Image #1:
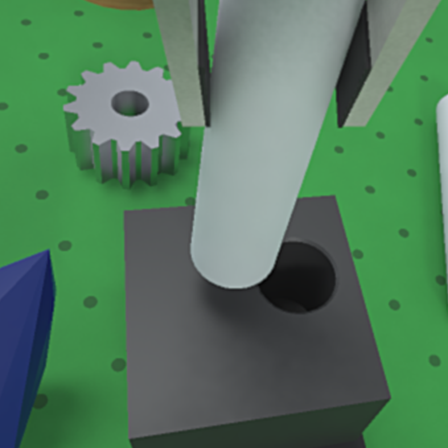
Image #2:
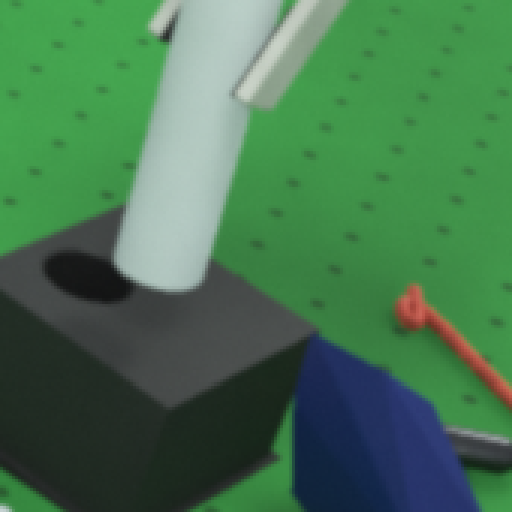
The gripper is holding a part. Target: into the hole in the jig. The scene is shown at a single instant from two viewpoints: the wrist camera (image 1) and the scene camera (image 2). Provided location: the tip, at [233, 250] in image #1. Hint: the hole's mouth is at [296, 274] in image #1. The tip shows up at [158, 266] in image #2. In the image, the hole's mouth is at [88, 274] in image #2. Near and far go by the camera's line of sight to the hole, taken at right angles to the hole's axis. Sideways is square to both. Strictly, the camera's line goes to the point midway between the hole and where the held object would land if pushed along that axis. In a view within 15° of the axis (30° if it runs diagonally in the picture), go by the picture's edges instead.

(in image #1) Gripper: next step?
Tilt the part's rear end 4° to the left, pivoting on its tip. Move the part 18 mm to the right and 5 mm further from the camera. Then guide it straight in.

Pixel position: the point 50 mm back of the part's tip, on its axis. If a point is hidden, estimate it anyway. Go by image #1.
[264, 115]

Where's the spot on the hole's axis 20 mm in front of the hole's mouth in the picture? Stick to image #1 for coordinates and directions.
[307, 236]

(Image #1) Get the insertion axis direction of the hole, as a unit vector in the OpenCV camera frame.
[-0.13, 0.59, 0.80]

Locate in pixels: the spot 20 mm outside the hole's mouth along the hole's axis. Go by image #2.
[109, 210]

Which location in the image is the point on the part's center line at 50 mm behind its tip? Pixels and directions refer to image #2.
[207, 88]

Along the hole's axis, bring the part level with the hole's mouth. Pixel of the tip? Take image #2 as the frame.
[141, 314]

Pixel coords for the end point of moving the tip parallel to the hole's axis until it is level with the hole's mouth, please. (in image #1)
[231, 277]

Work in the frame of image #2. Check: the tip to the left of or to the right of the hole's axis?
Right

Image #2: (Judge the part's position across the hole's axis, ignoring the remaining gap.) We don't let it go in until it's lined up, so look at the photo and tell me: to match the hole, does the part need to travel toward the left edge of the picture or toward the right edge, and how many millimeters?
Toward the left edge, 16 mm
